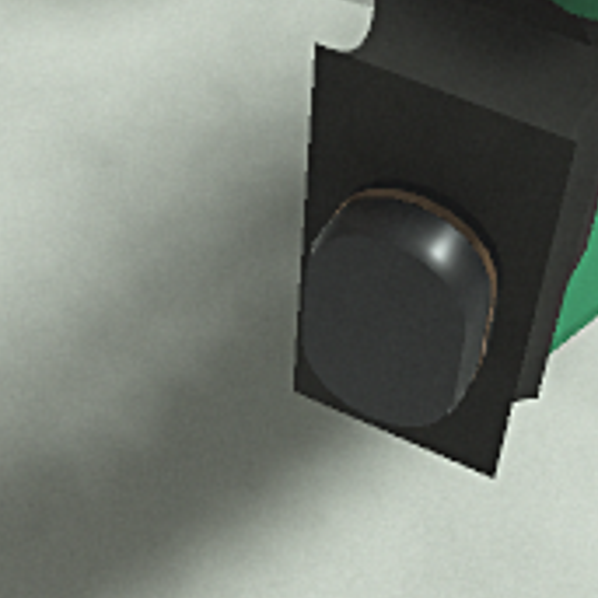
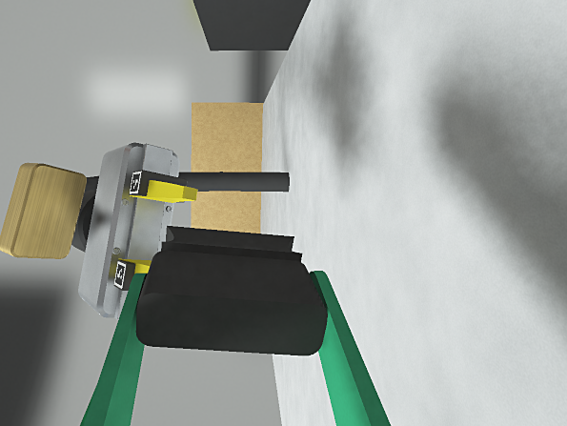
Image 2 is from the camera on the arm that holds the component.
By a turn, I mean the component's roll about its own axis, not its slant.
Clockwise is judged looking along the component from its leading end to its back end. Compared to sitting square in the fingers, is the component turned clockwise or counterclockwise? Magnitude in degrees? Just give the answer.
6° counterclockwise
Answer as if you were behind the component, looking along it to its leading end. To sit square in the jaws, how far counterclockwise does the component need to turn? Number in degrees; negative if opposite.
6
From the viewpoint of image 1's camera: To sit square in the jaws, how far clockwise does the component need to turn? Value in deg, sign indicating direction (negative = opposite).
6
